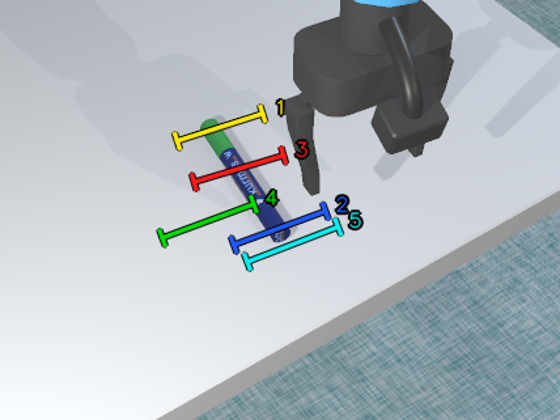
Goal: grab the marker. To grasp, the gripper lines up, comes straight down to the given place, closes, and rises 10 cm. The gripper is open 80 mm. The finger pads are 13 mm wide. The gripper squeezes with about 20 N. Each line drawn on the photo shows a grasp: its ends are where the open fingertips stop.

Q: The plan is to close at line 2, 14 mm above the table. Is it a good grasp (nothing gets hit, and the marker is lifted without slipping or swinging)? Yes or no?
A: No
